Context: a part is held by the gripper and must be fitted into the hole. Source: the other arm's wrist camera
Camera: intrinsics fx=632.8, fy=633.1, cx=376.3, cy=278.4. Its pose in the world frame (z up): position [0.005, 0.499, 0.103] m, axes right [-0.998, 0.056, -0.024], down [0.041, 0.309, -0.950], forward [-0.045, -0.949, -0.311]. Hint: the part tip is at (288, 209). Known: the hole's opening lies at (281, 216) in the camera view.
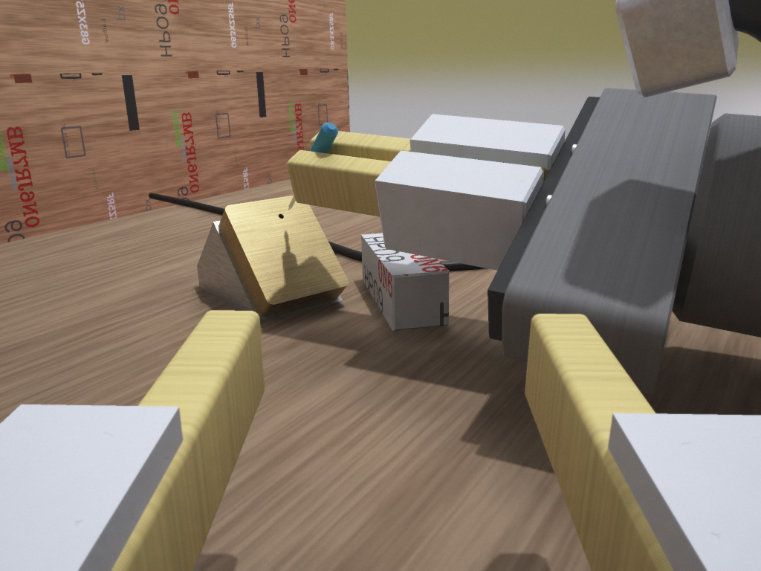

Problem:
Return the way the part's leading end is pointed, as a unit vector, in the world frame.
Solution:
[0.40, -0.58, -0.71]
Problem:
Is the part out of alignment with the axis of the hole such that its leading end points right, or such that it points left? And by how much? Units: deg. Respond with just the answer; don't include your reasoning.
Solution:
0°
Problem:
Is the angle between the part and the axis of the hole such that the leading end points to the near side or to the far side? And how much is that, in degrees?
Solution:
0°
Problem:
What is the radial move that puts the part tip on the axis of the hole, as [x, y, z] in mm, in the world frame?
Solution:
[1.3, -0.5, 1.1]
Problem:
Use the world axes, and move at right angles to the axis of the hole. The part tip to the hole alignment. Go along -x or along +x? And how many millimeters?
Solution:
1 mm +x
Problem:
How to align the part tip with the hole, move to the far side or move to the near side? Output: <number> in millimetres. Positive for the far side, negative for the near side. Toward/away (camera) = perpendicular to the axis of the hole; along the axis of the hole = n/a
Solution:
1
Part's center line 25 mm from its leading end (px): (306, 174)
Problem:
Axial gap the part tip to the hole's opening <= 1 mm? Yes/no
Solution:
No
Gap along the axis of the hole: 7 mm
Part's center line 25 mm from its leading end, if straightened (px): (306, 174)
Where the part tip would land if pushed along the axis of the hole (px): (284, 218)
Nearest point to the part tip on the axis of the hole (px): (285, 207)
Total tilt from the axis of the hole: 0°
